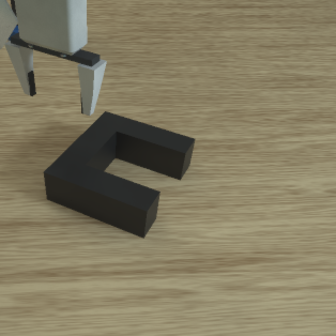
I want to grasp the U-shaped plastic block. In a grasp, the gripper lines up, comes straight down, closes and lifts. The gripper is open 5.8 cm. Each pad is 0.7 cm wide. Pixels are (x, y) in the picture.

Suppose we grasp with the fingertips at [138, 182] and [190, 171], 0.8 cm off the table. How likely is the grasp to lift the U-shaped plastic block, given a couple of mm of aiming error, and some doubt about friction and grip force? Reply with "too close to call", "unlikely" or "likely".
unlikely
